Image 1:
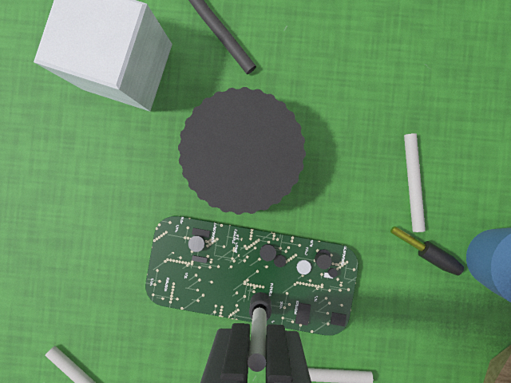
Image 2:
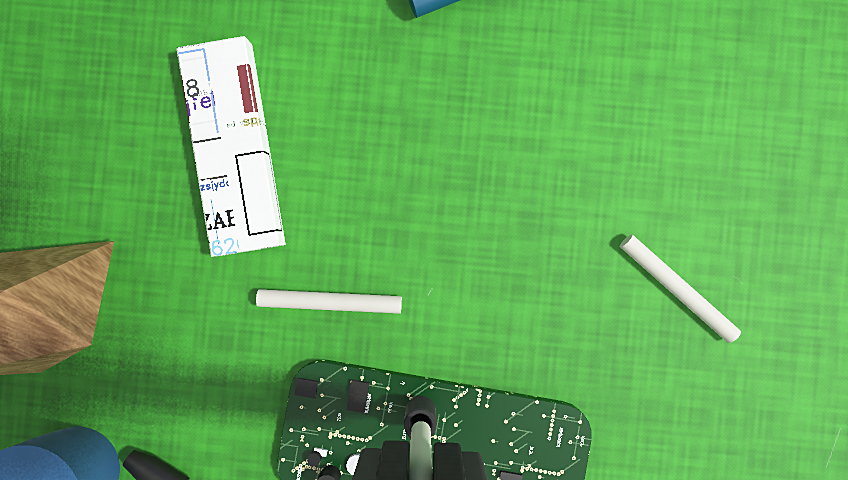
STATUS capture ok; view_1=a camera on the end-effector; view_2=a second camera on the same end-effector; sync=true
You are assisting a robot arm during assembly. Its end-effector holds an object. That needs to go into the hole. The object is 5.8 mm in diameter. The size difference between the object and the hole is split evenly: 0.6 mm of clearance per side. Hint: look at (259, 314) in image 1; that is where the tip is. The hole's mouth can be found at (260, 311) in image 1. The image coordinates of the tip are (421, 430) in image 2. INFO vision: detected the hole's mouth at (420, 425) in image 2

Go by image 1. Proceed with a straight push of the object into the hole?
Yes. It's lined up and straight, so push it straight in.
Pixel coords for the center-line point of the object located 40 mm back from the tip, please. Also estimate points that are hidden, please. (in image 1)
(257, 352)
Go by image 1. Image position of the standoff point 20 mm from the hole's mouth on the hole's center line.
(259, 327)
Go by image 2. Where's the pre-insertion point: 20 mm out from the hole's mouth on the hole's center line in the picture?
(419, 449)
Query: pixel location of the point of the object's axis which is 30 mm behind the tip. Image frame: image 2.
(420, 472)
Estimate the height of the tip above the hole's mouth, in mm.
4.3 mm
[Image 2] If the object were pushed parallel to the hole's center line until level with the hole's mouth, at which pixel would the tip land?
(421, 426)
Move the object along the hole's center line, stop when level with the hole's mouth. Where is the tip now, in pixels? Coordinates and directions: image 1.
(259, 311)
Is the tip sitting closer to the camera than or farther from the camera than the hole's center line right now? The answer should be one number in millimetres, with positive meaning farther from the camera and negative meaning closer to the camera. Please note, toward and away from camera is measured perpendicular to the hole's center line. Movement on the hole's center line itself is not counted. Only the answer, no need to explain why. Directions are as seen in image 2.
0.3
